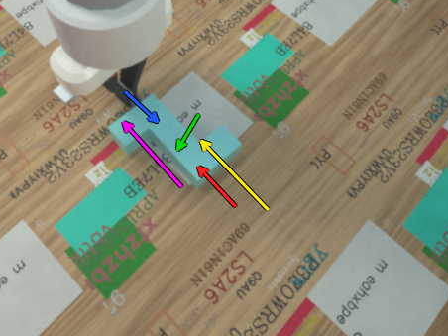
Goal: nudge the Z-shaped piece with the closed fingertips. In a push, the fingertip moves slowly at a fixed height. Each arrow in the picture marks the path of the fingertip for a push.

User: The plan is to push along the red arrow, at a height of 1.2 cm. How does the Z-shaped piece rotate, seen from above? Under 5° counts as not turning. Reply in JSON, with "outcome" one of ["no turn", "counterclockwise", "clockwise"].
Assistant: {"outcome": "no turn"}
